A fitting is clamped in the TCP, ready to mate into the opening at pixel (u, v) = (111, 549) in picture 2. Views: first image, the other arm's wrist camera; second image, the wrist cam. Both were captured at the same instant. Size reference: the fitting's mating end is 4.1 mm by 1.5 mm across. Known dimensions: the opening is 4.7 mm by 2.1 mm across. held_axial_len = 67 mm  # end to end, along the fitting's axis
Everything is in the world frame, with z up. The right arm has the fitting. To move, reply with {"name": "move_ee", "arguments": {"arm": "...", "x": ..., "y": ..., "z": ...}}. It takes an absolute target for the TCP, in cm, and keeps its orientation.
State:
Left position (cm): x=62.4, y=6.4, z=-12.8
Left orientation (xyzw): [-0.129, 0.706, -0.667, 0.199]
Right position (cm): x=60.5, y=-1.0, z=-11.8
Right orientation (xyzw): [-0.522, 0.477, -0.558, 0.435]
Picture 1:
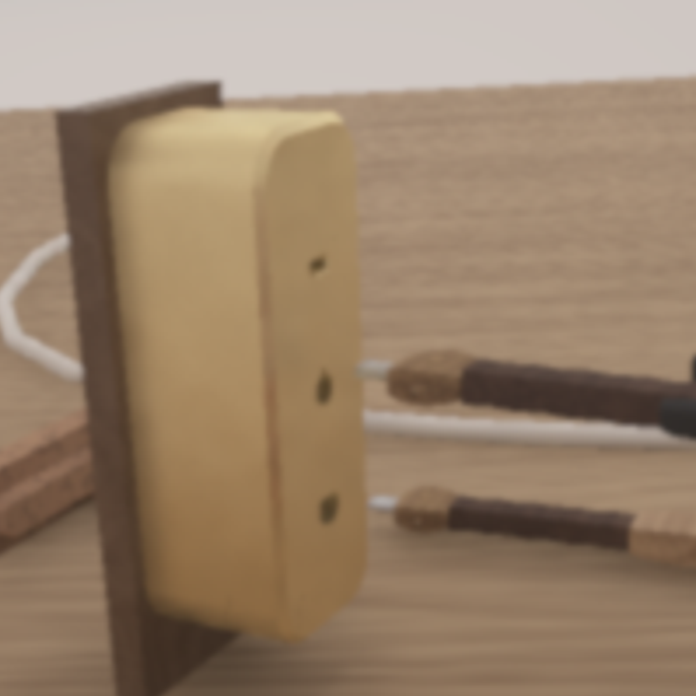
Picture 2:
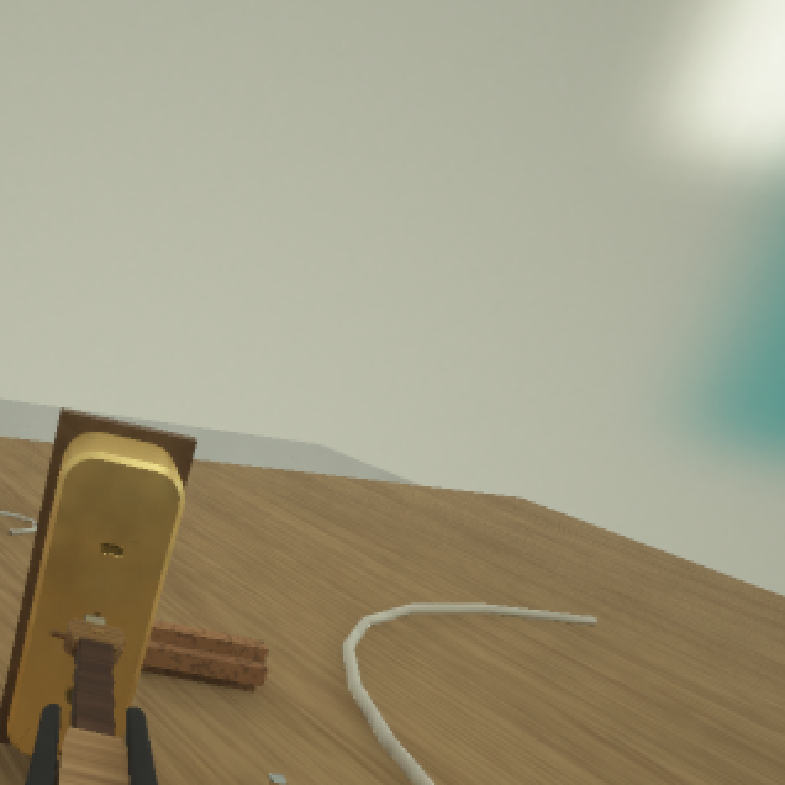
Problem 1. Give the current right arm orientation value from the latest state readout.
[-0.522, 0.477, -0.558, 0.435]

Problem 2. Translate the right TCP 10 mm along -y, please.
{"name": "move_ee", "arguments": {"arm": "right", "x": 60.5, "y": -2.0, "z": -11.8}}
